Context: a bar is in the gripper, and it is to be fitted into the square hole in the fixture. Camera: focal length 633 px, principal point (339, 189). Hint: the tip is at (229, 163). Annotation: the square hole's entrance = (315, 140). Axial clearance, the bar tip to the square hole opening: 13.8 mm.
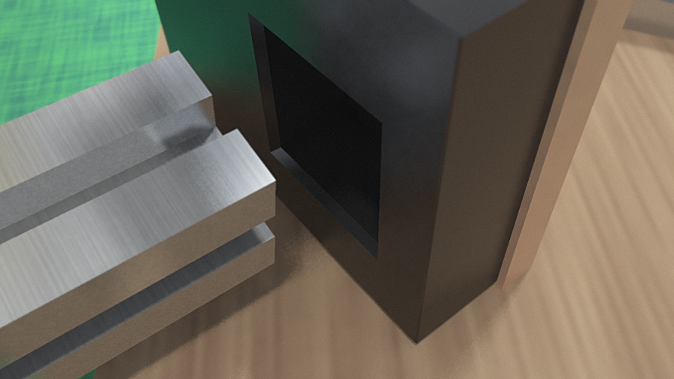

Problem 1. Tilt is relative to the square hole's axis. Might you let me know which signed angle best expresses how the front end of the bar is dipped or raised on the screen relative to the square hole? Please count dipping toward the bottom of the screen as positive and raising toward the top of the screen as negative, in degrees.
+2°
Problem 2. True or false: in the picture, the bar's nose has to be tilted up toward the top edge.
True
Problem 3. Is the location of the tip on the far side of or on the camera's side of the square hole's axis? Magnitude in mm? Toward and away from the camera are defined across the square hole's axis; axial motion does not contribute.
far side, 6.5 mm
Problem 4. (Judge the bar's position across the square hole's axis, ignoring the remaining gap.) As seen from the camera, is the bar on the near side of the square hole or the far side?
far
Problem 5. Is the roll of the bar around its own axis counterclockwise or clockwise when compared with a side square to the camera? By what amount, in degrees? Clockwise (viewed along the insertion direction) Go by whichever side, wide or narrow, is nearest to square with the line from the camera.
counterclockwise, 30 degrees
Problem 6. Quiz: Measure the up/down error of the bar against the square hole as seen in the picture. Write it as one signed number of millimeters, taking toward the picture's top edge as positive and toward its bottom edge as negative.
+4.0 mm
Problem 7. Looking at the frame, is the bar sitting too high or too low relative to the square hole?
Too high
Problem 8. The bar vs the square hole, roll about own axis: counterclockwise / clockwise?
clockwise
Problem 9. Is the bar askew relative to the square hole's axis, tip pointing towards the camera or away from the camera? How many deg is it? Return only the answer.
towards, 1 degree
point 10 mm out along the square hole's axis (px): (268, 167)
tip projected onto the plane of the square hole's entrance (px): (292, 128)
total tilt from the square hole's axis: 2 degrees
